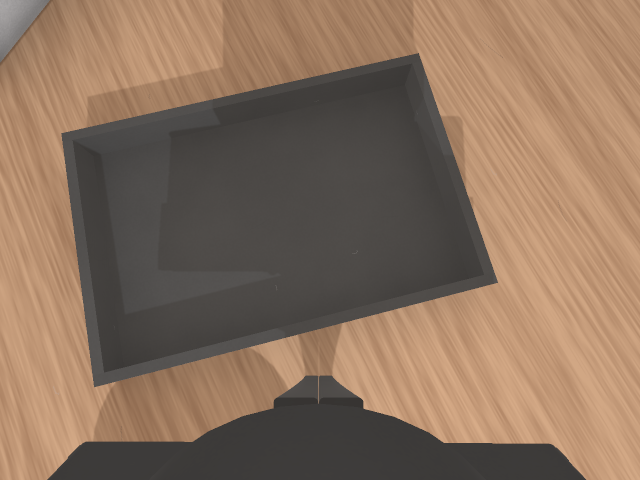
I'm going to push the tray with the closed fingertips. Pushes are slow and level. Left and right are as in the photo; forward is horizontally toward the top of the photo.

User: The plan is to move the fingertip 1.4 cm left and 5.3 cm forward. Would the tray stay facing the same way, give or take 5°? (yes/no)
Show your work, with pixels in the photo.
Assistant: The push goes from [318, 386] to [283, 247].
In the photo, it goes mostly up.
The center of mass is at [274, 214].
The push's line passes through the center of mass.
Pushing up, through the center of mass, slides it with almost no turn.
Answer: yes
